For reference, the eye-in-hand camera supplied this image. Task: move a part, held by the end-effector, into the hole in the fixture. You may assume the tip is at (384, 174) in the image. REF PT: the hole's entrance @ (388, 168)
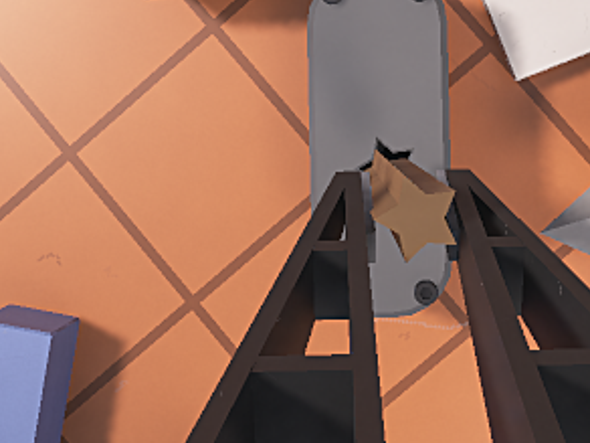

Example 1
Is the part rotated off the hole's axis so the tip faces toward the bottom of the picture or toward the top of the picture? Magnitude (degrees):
0 degrees
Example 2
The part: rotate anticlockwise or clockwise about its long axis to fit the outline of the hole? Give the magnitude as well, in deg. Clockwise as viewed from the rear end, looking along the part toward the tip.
0 degrees
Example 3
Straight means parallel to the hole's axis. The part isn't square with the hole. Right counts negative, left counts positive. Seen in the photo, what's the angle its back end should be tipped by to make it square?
6°
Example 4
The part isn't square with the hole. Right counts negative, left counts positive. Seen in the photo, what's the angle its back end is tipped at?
-6°
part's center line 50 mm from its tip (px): (402, 198)
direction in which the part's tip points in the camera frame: [-0.01, 0.02, 1.00]
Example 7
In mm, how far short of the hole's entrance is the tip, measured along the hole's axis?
Can't tell exactly when looking along the axis: roughly 4 to 25 mm. A look from the side would help.
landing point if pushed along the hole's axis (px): (388, 169)
